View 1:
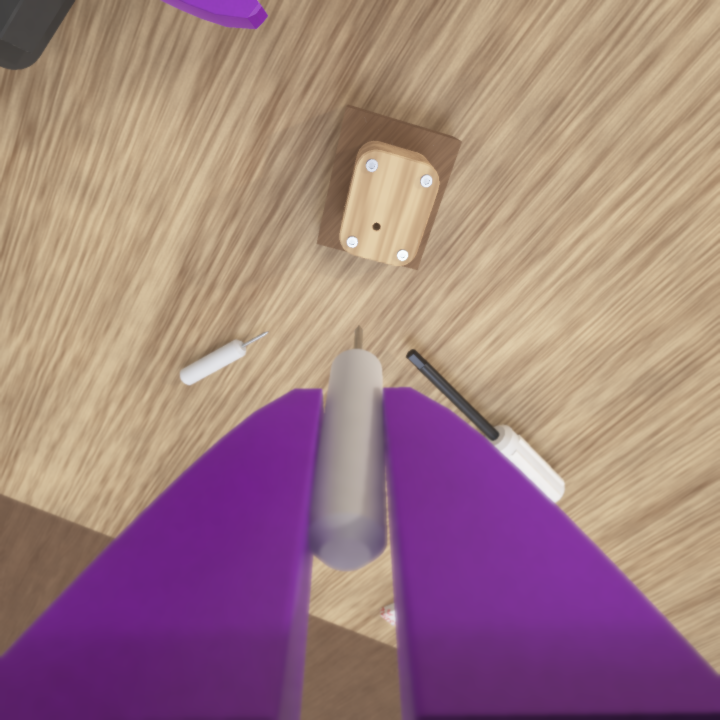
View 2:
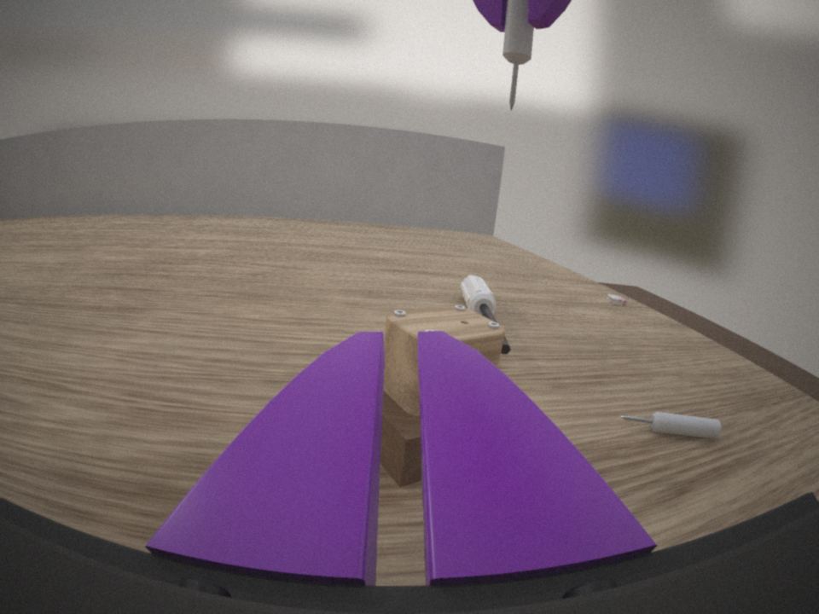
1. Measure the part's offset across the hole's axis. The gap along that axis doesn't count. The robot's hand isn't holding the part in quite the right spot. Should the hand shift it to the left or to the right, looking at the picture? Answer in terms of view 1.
It should shift it to the right.
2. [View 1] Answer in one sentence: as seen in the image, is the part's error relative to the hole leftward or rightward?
Its error is leftward.
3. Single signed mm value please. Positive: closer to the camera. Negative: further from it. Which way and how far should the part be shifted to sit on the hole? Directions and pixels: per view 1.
1.9
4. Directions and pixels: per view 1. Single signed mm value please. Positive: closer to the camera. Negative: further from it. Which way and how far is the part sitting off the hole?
-1.9
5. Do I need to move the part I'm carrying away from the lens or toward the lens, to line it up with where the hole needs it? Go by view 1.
I need to move it toward the lens.
